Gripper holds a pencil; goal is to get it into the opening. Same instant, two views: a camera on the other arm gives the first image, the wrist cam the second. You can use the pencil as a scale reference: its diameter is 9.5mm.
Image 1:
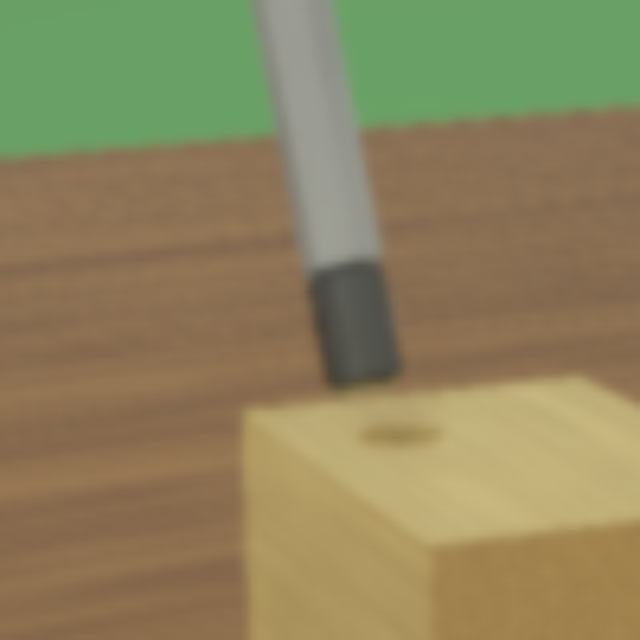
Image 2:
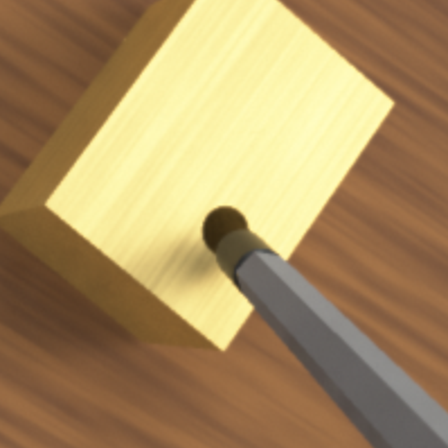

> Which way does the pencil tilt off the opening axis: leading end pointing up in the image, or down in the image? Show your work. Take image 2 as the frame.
Leading end at (239, 252)
50 mm back along its center line: (333, 351)
If it were straight, that would be at (404, 239)
The difference has a component of 104.6 px down in the image
At about 6.94 px/mm, that's 104.6 / 6.94 = 15.1 mm
Its tail end leans asin(15.1 / 50) = 18° that way, so its leading end points up in the image
Final answer: up
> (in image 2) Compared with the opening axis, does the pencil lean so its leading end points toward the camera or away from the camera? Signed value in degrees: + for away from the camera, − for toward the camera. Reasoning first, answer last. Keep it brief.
Leading end at (239, 252)
50 mm back along its center line: (333, 351)
If it were straight, that would be at (404, 239)
The difference has a component of 68.5 px toward the camera
At about 6.19 px/mm, that's 68.5 / 6.19 = 11.1 mm
Its tail end leans asin(11.1 / 50) = 13° that way, so its leading end points away from the camera
Final answer: 13
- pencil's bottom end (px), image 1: (367, 389)
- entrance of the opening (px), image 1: (399, 435)
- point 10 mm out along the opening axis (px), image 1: (398, 351)
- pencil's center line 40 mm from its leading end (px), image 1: (301, 50)
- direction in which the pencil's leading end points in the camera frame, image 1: [0.19, 0.98, 0.03]
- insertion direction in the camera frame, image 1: [0.01, 0.93, 0.36]
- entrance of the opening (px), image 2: (225, 231)
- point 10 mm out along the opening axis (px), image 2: (251, 228)
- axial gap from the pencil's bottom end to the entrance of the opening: 5.1 mm
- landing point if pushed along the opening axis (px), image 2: (226, 253)
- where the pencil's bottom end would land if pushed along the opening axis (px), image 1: (368, 431)
